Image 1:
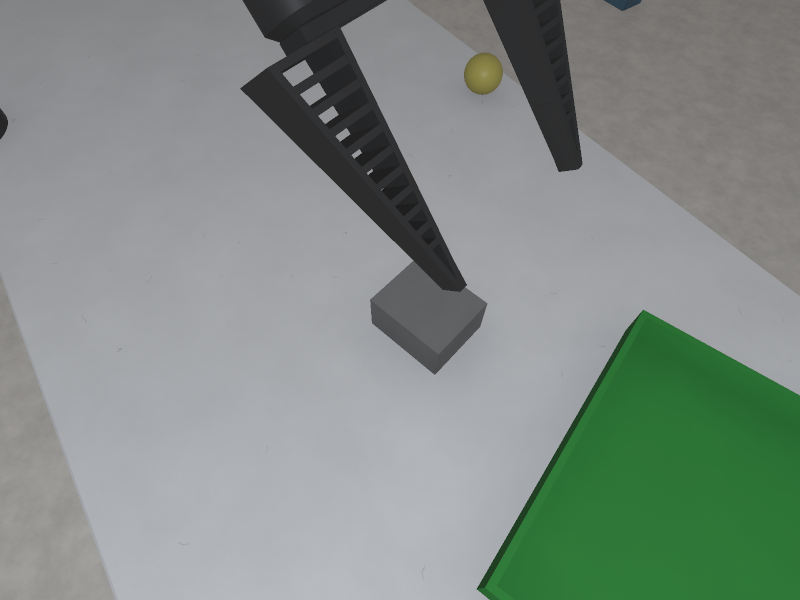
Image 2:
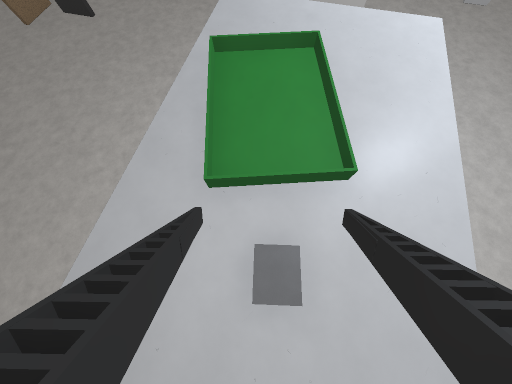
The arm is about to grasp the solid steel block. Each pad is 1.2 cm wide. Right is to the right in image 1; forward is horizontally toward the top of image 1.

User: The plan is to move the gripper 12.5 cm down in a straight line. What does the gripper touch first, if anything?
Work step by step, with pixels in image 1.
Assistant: Path of the gripper's tip: [517, 223] to [480, 336]
Height above the table: 14.0 cm to 1.5 cm
Nothing is in the way.
Answer: Nothing
